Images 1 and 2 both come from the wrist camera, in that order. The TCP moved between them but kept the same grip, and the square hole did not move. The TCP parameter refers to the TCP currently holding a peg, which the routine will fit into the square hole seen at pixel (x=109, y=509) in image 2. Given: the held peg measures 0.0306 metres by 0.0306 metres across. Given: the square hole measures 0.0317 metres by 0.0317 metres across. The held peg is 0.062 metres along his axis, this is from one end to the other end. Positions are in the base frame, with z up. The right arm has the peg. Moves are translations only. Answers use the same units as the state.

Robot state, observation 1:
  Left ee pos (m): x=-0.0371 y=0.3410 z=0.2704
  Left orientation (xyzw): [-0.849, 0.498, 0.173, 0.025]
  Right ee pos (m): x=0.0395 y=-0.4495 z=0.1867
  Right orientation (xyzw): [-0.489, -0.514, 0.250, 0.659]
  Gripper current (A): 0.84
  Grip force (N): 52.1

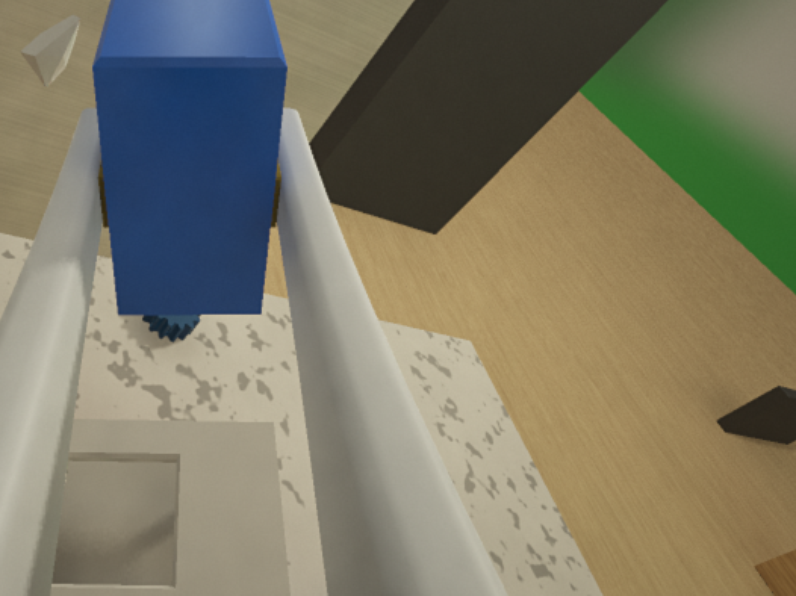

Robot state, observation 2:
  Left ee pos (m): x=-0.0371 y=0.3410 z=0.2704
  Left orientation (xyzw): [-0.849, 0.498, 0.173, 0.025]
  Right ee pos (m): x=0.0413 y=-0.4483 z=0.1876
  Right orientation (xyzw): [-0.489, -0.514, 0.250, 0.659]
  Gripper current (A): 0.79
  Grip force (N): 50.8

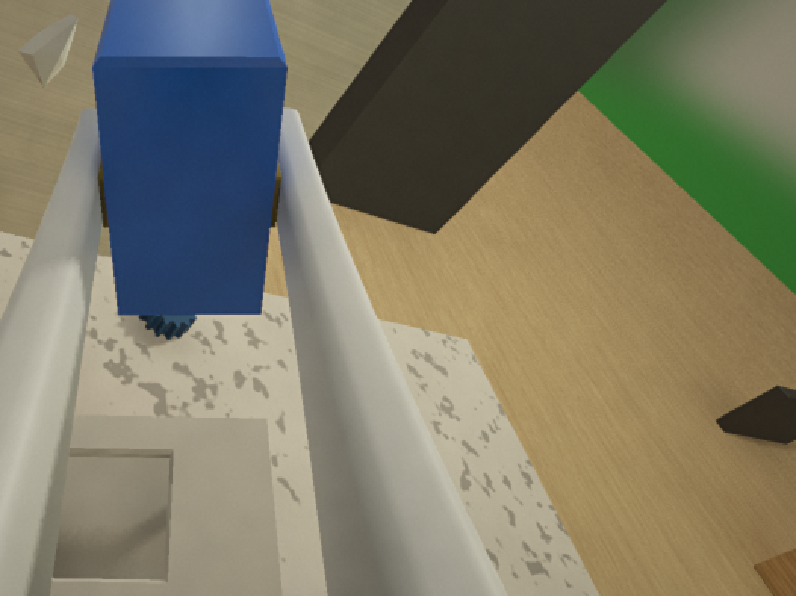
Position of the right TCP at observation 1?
x=0.0395 y=-0.4495 z=0.1867
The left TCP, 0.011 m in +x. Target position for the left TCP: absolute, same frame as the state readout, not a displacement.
x=-0.0261 y=0.3410 z=0.2704
